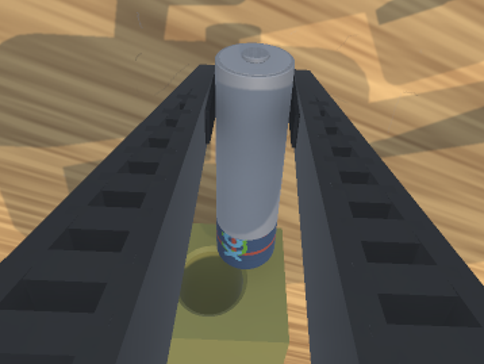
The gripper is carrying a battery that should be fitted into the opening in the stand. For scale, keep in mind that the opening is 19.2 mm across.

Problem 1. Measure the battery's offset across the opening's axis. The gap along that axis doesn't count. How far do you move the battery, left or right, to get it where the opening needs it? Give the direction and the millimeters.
10 mm left

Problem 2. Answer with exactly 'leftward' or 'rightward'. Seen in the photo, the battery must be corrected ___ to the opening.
leftward

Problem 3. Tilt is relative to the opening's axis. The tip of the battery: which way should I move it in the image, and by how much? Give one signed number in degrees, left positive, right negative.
3°

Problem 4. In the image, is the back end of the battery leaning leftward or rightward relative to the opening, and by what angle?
Leftward, 3°

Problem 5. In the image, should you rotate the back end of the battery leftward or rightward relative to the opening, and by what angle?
Rightward, 3°

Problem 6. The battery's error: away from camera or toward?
Away from the camera.

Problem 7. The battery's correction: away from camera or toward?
Toward the camera.

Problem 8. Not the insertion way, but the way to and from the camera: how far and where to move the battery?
11 mm closer to the camera

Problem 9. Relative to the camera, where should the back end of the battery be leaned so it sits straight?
Toward the camera

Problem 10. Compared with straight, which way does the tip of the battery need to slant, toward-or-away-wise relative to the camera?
Away from the camera
